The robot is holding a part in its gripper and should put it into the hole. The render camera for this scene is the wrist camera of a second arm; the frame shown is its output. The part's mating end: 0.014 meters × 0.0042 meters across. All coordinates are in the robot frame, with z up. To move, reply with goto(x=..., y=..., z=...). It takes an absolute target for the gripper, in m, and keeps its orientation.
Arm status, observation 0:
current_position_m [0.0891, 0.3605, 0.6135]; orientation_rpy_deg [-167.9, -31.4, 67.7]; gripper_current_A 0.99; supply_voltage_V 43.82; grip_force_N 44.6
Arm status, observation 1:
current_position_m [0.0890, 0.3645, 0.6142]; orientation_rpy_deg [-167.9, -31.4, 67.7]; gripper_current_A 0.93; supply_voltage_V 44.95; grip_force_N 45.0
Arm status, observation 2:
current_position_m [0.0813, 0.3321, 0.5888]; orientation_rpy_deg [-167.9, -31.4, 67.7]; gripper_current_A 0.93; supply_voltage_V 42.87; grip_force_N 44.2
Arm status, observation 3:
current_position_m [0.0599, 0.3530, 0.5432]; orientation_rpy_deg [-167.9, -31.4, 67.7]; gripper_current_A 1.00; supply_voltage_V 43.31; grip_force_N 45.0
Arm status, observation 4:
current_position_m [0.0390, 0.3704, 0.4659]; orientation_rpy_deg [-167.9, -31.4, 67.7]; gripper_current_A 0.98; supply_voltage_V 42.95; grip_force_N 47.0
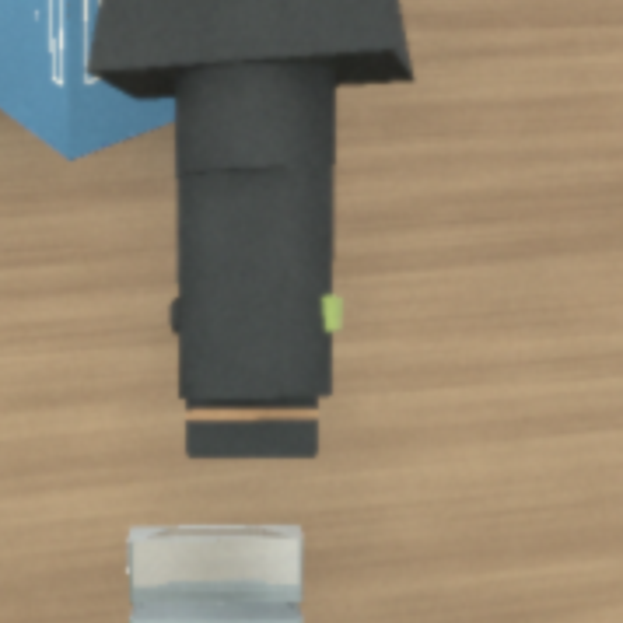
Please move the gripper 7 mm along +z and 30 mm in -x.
goto(x=0.0090, y=0.3704, z=0.4729)

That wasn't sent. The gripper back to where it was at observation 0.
goto(x=0.0891, y=0.3605, z=0.6135)
